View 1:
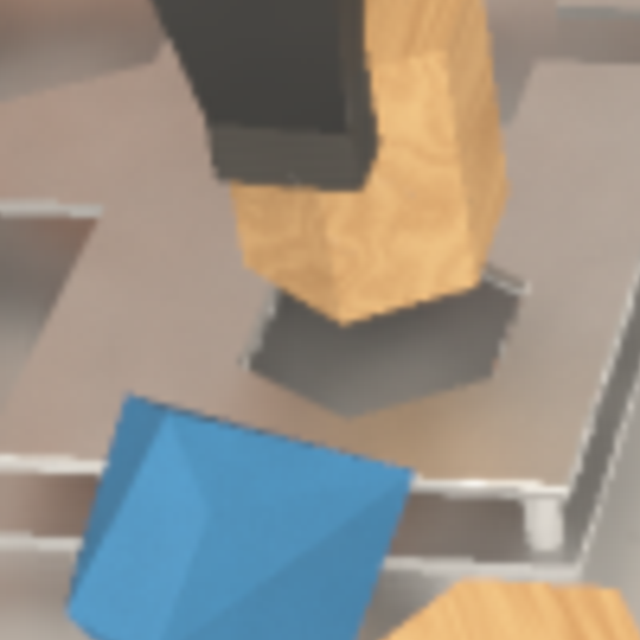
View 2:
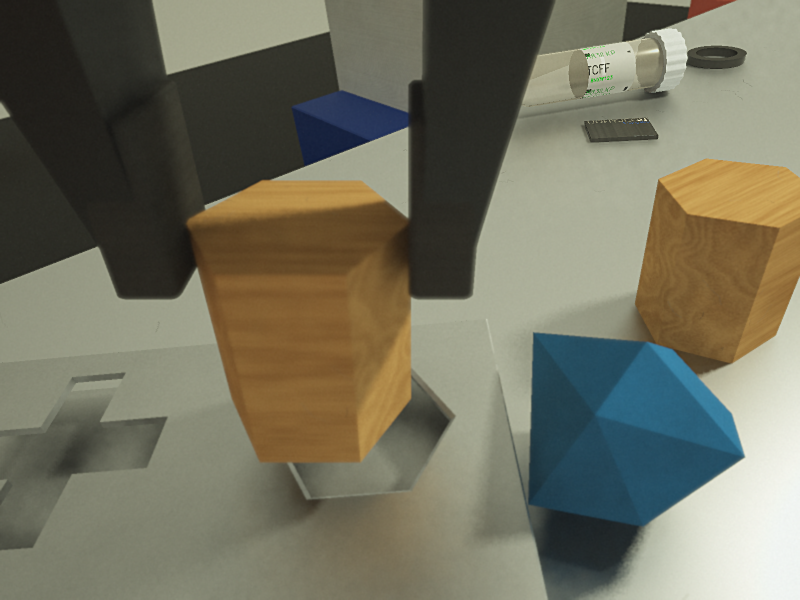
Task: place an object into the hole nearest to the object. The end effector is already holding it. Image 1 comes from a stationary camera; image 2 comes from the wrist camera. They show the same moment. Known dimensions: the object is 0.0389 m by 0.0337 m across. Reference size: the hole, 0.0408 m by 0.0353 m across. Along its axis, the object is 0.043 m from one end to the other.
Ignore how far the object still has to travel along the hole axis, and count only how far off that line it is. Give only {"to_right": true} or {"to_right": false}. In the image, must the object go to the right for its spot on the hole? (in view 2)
{"to_right": true}
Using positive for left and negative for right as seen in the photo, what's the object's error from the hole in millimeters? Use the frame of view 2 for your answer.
+8 mm
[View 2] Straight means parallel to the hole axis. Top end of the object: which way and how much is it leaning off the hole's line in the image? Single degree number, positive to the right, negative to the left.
6°
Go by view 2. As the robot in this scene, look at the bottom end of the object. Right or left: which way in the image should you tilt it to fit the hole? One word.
right
